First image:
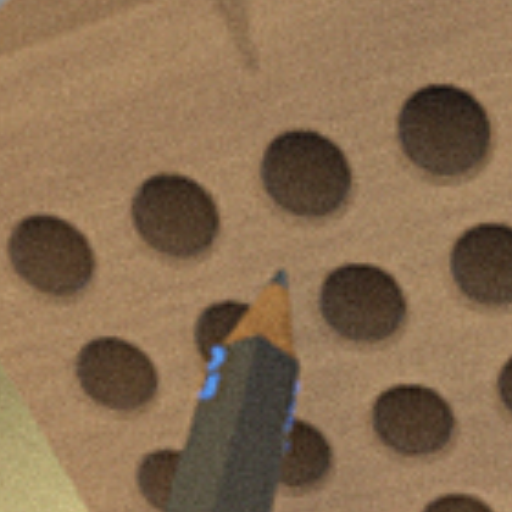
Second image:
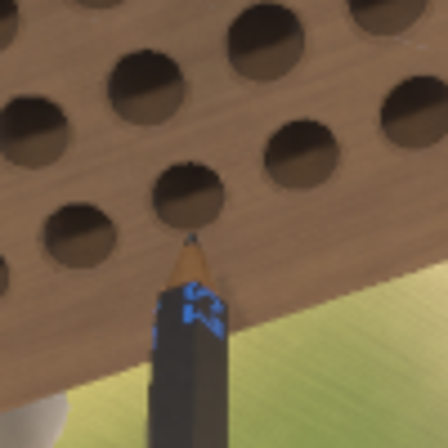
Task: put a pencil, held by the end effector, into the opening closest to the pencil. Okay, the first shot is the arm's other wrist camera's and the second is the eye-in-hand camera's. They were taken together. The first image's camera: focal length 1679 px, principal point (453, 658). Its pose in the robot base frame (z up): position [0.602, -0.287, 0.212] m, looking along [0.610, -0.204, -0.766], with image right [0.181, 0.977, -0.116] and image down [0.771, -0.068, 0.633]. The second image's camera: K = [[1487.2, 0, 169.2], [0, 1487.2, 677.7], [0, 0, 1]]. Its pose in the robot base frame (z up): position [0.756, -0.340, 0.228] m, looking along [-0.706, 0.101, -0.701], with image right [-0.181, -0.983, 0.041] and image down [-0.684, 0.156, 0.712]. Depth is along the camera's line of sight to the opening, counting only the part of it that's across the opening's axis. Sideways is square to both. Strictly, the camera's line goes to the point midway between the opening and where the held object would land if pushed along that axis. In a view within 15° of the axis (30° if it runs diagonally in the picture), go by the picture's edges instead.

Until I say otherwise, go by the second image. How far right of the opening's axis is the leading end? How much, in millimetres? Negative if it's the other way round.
-0.1
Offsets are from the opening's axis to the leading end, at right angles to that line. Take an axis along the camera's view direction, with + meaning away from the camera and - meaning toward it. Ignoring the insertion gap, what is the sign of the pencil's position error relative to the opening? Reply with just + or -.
-
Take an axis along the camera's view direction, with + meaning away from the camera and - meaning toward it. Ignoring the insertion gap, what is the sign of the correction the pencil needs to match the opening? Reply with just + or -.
+
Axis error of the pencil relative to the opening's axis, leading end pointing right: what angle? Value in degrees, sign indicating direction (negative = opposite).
4
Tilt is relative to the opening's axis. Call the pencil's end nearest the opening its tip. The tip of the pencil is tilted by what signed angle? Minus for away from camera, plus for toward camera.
-2°
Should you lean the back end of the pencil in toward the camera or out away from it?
away
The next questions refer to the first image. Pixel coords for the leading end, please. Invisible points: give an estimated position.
(281, 272)
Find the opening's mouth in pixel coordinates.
(304, 177)
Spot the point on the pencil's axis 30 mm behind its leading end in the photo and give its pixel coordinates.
(235, 452)
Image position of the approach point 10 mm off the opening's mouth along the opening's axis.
(284, 221)
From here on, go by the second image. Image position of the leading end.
(192, 235)
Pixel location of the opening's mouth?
(189, 200)
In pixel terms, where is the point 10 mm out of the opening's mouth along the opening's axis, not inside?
(193, 240)
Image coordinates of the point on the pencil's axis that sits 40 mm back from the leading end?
(186, 428)
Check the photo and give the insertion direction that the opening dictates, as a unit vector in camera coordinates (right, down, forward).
[-0.04, -0.71, 0.70]
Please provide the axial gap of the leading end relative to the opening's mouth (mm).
14.4 mm
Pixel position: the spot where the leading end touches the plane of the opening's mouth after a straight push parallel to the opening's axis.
(186, 177)
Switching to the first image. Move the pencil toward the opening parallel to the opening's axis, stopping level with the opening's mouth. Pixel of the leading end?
(309, 207)
